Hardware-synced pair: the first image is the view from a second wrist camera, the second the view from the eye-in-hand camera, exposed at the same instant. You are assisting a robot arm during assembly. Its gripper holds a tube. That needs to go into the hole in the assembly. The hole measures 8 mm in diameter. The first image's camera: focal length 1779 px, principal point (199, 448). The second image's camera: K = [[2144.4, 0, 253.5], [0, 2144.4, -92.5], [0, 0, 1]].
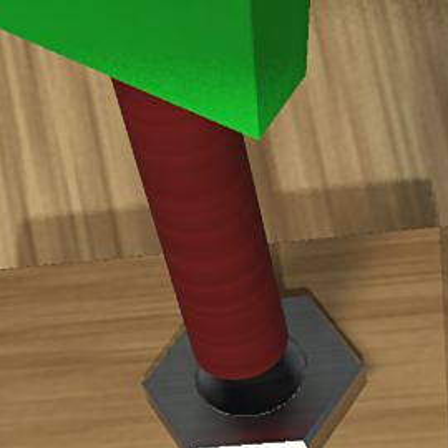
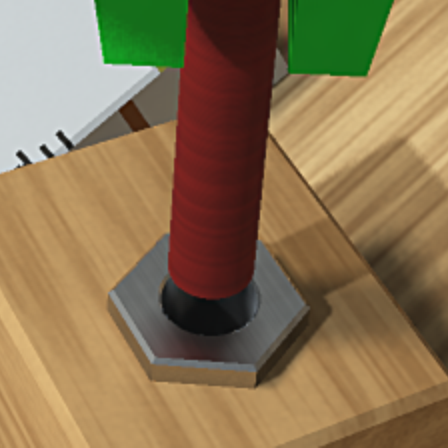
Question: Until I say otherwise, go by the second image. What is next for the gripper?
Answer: It's lined up and straight, so slide it straight in.
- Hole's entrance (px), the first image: (250, 370)
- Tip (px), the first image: (240, 341)
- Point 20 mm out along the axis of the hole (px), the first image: (199, 180)
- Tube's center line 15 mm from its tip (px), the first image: (202, 197)
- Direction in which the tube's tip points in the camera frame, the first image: [0.19, 0.59, 0.79]
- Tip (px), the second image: (211, 266)
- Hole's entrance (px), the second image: (209, 296)
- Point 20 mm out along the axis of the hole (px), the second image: (223, 118)
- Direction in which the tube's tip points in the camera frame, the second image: [-0.07, 0.79, 0.60]
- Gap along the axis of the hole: 3.4 mm
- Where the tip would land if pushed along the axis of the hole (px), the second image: (208, 295)
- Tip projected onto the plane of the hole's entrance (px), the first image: (248, 370)
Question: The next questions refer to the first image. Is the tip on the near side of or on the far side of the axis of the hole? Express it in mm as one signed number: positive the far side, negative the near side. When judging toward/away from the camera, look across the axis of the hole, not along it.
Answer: +0.1
